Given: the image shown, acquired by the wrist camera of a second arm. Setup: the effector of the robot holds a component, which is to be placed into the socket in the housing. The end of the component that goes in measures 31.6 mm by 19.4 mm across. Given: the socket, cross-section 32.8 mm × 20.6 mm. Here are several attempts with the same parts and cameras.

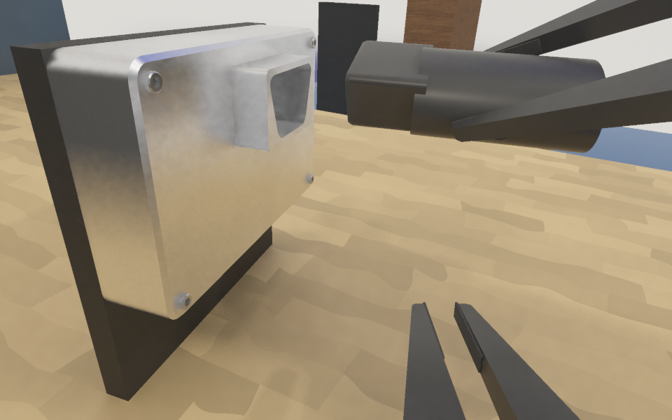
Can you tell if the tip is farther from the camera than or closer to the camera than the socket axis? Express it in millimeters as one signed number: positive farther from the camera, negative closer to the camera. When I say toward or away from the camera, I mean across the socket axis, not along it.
4
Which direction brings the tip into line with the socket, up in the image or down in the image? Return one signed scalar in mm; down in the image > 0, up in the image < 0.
7
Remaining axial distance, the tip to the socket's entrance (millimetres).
20 mm

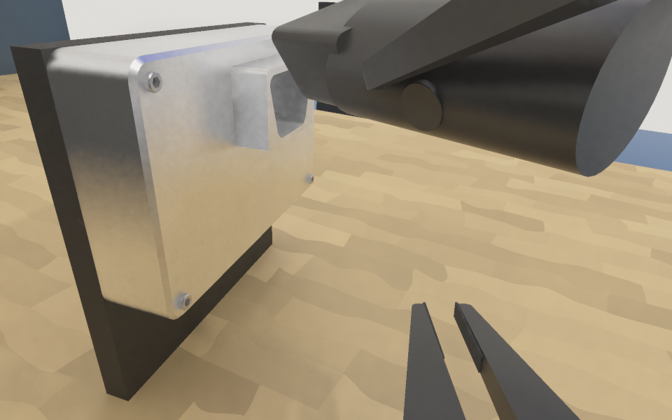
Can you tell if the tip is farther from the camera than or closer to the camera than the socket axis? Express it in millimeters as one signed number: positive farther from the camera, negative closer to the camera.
-26
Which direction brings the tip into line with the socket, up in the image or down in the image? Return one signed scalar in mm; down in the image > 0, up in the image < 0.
15
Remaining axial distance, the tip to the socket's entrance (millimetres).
19 mm

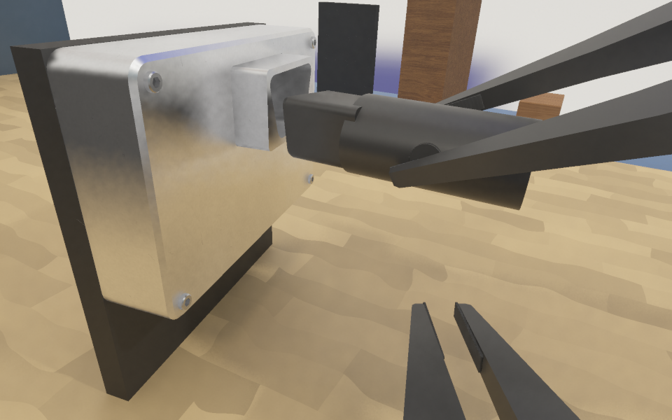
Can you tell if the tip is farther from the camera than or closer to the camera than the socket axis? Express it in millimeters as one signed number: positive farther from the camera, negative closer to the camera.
-2
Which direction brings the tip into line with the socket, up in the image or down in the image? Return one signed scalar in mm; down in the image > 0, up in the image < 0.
-7
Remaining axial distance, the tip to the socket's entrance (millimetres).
6 mm

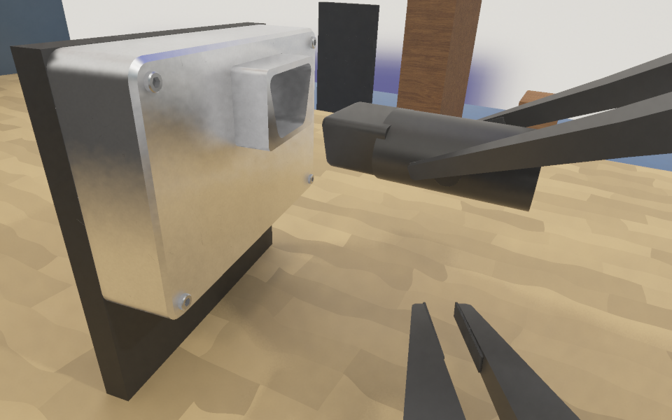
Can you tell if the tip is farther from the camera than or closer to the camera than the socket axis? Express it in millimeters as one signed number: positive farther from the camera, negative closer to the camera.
21
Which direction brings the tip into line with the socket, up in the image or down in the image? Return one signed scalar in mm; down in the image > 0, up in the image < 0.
-9
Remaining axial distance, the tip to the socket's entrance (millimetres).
12 mm

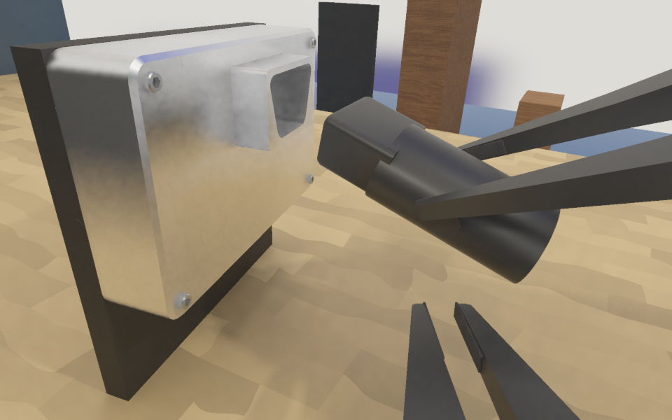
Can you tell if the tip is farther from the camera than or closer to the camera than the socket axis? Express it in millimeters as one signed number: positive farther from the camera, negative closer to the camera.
2
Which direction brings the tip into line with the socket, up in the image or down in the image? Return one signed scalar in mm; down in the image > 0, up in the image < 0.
-8
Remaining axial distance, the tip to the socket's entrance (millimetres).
17 mm
